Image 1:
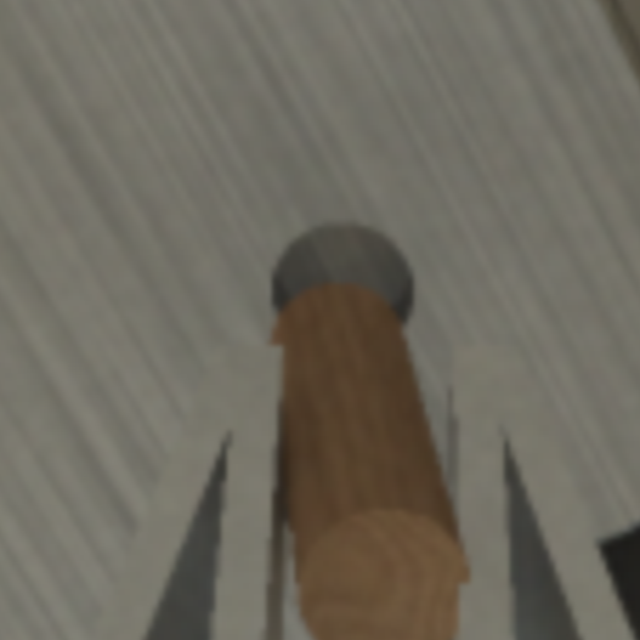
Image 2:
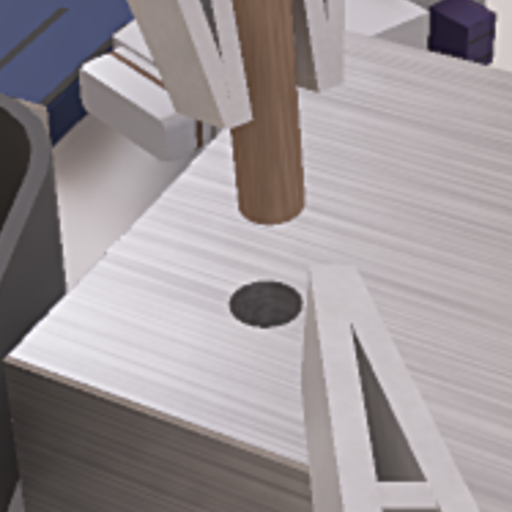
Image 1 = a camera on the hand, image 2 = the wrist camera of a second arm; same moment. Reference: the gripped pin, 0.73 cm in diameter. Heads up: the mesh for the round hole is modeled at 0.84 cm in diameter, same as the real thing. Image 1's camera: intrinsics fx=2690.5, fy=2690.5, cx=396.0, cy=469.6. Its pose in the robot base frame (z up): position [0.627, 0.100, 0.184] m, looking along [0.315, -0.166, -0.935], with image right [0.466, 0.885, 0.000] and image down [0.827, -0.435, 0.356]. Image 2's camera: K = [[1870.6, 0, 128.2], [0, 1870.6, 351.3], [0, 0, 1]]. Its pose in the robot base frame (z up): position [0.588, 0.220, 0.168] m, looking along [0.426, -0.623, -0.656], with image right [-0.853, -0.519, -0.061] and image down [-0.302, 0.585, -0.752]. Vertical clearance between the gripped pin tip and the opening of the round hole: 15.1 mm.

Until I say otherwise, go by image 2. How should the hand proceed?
Tilt the gripped pin's tail end 3 deg right and 3 deg farther from the camera, pivoting on its tip. Shift the gripped pin 0.0008 m left and 0.0013 m farther from the camera. Then slide it straight in.
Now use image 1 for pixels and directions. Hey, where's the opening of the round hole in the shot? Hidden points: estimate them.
[342, 291]
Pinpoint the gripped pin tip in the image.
[337, 347]
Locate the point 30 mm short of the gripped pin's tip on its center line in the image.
[378, 556]
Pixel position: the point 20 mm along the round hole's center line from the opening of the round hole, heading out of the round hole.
[335, 404]
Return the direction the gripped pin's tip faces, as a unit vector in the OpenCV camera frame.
[-0.08, -0.34, 0.94]
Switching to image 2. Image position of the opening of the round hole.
[266, 303]
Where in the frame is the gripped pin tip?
[271, 203]
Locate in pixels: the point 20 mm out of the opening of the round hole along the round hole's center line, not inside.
[263, 159]
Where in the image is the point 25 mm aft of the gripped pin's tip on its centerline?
[254, 8]
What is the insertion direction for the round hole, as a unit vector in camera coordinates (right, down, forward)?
[0.06, 0.75, 0.66]
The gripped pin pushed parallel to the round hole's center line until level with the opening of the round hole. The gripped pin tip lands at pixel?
[273, 311]
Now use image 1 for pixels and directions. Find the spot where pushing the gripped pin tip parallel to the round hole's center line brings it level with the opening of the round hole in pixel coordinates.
[343, 267]
